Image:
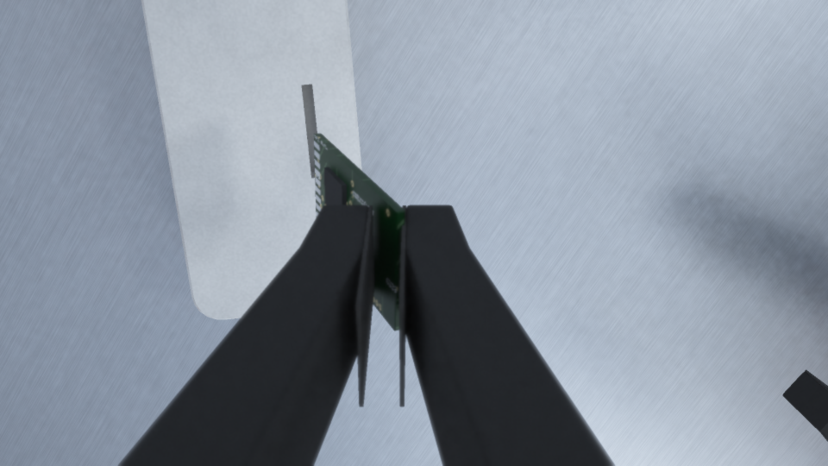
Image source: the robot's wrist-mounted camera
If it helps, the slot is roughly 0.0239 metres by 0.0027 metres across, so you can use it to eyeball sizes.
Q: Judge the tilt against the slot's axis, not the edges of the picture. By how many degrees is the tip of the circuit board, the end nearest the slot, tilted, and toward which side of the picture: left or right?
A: 16° to the left
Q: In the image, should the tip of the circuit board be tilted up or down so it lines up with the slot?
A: down
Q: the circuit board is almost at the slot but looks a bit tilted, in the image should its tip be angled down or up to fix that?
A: its tip should be angled down.
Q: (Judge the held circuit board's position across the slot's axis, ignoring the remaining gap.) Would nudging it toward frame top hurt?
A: No
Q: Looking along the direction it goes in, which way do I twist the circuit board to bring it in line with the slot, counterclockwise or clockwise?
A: Twist it 4° counterclockwise.
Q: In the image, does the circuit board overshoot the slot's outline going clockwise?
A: Yes.
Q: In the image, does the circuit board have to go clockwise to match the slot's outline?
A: No.
